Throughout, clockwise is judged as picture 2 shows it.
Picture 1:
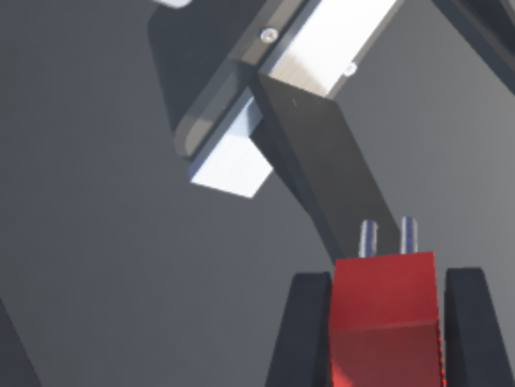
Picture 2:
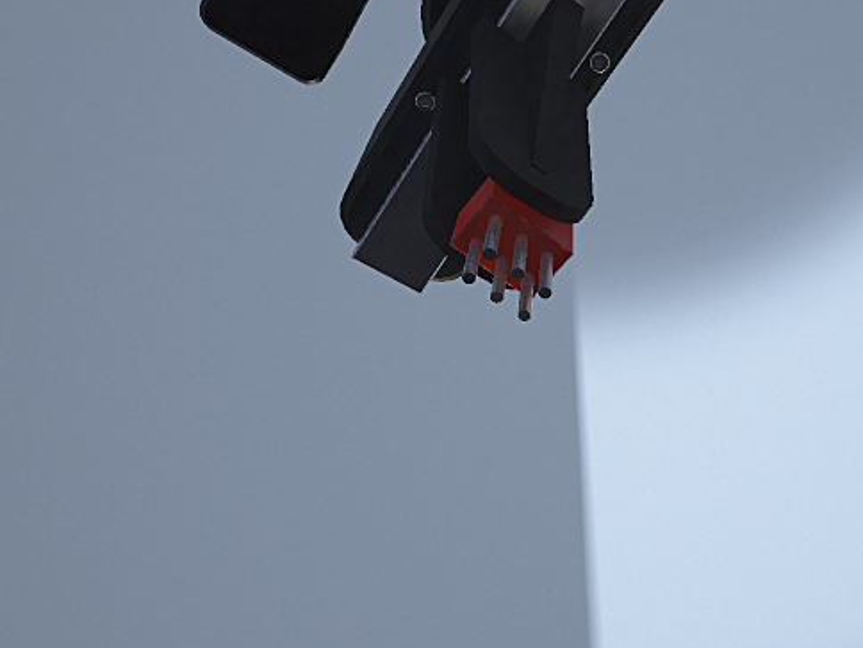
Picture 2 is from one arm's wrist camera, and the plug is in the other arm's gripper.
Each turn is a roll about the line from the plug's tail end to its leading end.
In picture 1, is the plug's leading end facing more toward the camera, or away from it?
Away
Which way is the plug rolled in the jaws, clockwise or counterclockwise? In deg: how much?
Clockwise, 4°
